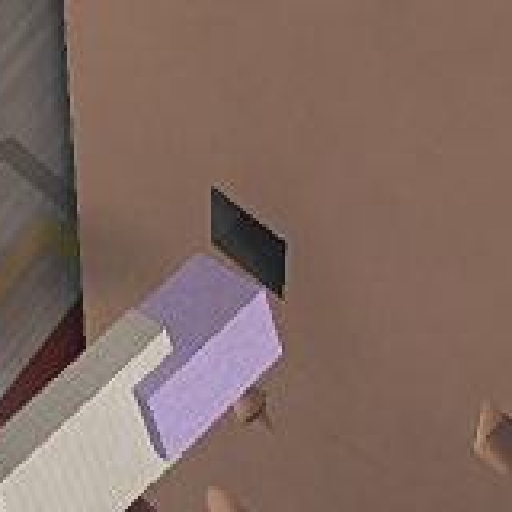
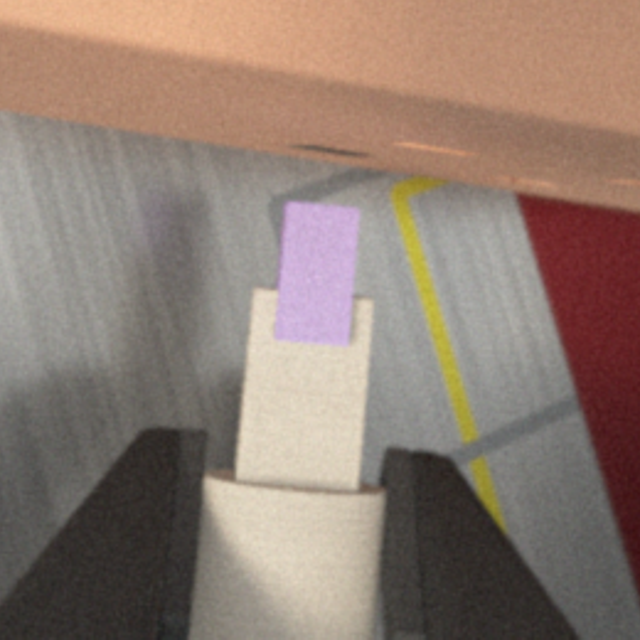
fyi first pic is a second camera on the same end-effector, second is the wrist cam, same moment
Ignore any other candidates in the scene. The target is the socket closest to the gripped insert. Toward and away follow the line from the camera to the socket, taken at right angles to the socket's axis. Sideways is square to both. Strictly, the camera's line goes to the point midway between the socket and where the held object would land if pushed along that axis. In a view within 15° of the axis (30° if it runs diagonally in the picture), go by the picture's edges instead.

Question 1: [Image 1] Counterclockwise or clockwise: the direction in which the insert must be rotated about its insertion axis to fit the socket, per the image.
clockwise

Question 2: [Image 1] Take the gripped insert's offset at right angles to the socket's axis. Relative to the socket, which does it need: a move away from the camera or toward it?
away

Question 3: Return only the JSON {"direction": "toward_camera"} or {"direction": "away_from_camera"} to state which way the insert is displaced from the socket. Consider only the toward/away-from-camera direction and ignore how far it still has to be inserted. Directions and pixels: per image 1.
{"direction": "toward_camera"}

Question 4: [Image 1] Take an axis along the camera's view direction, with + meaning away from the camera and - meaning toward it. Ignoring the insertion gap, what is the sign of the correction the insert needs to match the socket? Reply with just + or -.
+

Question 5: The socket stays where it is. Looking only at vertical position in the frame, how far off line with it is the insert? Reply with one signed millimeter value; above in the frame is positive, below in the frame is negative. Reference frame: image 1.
-2.1 mm

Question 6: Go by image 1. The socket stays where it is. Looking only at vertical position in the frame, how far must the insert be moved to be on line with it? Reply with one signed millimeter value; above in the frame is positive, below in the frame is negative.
+2.1 mm

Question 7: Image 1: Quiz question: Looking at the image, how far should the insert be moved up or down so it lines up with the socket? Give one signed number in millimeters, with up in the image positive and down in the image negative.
+2.1 mm

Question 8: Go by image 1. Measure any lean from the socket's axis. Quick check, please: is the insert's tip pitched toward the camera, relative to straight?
Yes
